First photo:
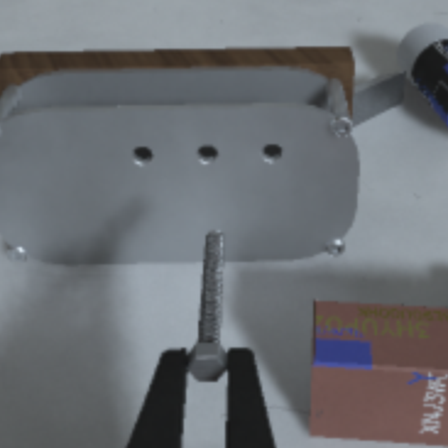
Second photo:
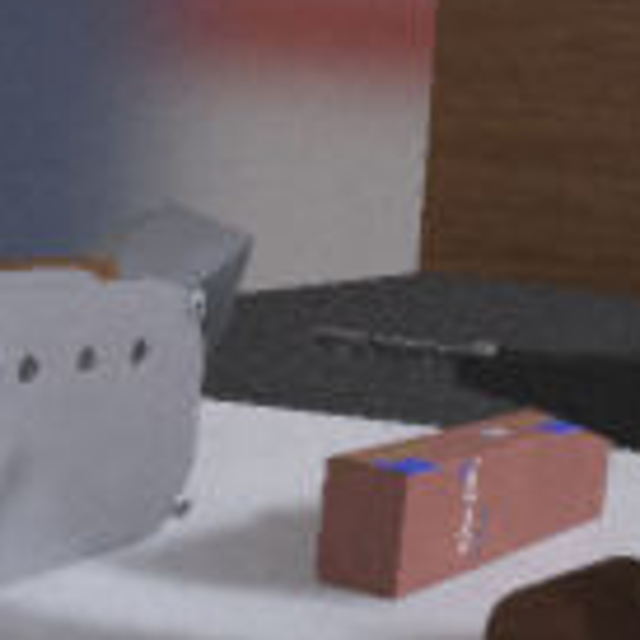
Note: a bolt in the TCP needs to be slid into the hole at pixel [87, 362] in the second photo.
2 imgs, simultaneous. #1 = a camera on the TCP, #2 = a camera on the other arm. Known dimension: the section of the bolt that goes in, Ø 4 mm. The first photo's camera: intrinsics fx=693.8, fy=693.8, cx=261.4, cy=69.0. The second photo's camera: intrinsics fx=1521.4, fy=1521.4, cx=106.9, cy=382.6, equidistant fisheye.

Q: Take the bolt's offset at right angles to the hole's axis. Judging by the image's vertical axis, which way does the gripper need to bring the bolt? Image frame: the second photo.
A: Down

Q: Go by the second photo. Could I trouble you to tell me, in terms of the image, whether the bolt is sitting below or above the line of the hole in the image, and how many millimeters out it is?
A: Above, 10.2 mm

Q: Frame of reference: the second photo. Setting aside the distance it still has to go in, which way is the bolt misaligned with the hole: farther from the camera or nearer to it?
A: Farther

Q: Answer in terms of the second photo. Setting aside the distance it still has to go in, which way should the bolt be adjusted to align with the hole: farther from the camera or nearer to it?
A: Nearer
